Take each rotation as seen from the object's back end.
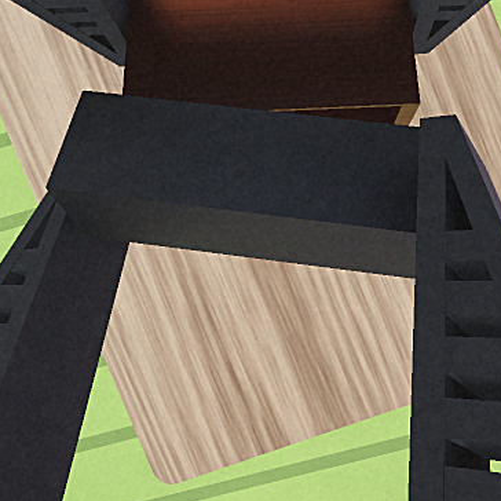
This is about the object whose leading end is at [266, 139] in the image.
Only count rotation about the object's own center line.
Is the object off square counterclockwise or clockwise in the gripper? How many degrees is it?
Clockwise, 26 deg
